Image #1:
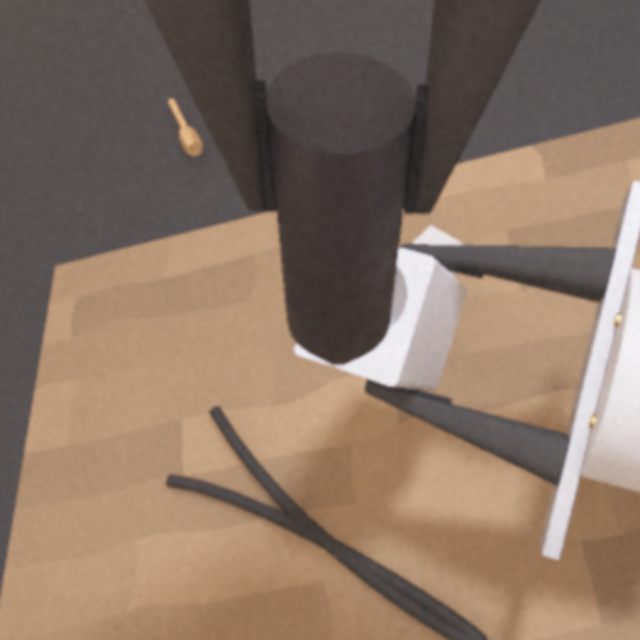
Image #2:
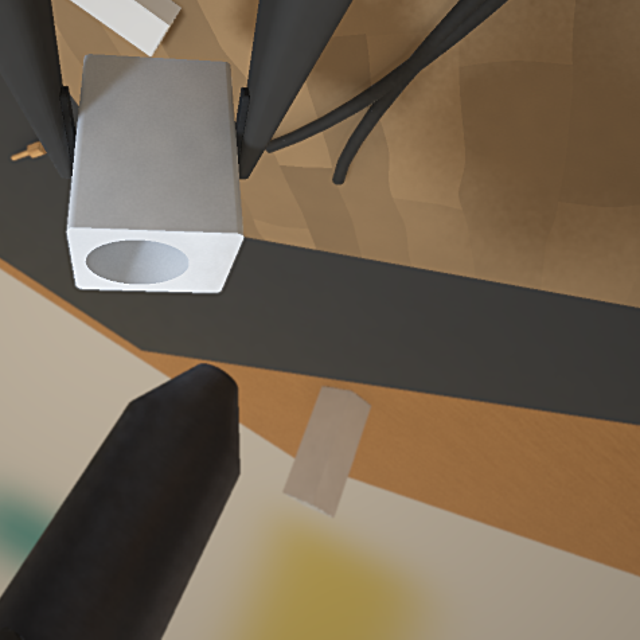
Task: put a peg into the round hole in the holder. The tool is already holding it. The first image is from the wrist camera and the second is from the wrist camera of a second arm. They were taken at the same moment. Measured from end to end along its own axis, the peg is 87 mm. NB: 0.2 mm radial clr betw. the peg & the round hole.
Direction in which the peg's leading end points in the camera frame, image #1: [-0.05, 0.55, 0.83]
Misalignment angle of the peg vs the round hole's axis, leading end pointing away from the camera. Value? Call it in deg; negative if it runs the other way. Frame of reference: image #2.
13
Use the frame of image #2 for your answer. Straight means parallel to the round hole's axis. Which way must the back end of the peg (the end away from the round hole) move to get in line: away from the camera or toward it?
Away from the camera
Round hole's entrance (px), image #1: (366, 294)
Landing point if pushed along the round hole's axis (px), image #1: (373, 357)
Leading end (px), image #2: (216, 378)
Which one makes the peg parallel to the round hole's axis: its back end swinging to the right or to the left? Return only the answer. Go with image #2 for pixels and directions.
Right
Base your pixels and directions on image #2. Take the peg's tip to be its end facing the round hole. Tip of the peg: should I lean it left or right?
Left.
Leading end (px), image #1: (338, 349)
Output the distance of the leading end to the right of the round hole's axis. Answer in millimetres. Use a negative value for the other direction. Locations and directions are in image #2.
19.3
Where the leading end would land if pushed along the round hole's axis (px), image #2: (211, 251)
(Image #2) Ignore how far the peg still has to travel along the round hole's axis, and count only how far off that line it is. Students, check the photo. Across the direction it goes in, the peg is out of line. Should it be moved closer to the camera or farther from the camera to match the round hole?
Farther
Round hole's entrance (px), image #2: (137, 264)
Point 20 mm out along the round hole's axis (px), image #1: (345, 284)
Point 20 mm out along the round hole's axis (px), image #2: (135, 336)
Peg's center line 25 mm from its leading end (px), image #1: (339, 297)
